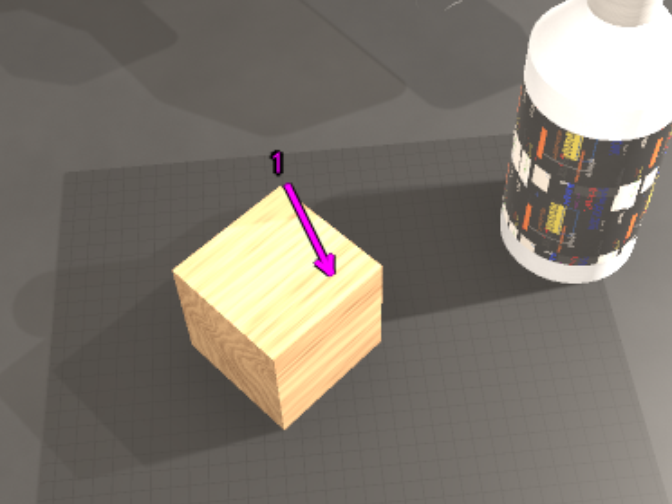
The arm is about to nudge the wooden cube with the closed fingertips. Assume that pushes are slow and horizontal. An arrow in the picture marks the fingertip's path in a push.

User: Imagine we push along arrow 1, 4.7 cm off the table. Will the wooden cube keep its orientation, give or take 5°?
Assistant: No
